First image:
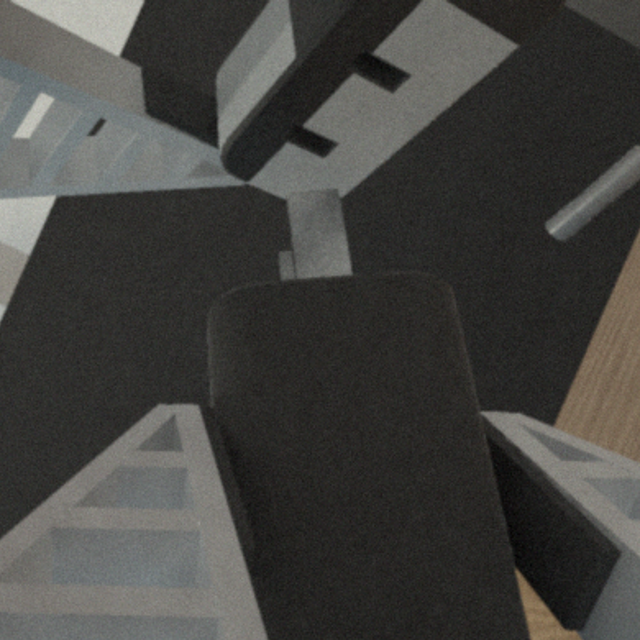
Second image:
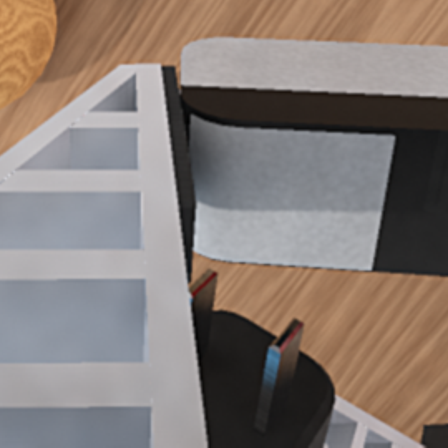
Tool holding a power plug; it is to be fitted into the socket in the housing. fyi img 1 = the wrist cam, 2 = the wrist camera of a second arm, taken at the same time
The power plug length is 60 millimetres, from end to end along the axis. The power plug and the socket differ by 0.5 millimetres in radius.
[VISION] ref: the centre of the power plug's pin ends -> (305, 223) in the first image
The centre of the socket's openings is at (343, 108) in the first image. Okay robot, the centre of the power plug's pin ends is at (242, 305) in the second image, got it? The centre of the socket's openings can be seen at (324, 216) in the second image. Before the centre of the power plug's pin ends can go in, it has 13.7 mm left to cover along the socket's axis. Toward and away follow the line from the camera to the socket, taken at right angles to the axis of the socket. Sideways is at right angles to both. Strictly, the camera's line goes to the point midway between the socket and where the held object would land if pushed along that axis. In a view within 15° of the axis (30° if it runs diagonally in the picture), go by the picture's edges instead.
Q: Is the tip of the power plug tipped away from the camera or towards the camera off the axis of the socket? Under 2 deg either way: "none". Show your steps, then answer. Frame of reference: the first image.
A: Tip at (305, 223)
50 mm back along its center line: (354, 604)
If it were straight, that would be at (352, 600)
The difference has a component of 6.0 px away from the camera
At about 1.81 px/mm, that's 6.0 / 1.81 = 3.3 mm
Its rear end leans asin(3.3 / 50) = 4° that way, so its tip points towards the camera
Final answer: Towards

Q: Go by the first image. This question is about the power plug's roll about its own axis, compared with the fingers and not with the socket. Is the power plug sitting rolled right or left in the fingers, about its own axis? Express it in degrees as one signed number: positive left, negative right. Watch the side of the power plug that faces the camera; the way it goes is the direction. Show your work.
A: Across its tip, its midline runs from (281, 226) to (329, 221)
Square in the fingers, that would run from (282, 223) to (328, 224)
So it's rolled about 10° left
Final answer: +10

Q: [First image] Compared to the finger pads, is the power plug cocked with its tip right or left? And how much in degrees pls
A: 0 deg

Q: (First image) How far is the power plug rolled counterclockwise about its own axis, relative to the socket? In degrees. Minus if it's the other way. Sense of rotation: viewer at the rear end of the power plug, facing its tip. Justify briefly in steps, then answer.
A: Across its tip, its midline runs from (281, 226) to (329, 221)
Matched to the socket, that would run from (287, 217) to (323, 230)
So it's rolled about 35° counterclockwise
Final answer: +35

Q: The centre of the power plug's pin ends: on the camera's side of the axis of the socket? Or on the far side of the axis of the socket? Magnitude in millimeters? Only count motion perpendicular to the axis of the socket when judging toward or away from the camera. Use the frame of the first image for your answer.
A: Far side, 5.4 mm

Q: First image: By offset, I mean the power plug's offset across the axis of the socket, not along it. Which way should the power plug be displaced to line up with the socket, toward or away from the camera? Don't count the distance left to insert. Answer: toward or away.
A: toward
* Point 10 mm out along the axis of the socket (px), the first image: (352, 163)
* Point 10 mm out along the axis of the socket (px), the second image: (314, 284)
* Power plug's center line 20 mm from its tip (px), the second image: (224, 414)
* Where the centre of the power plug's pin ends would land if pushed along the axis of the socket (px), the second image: (251, 214)
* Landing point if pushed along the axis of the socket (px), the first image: (296, 151)
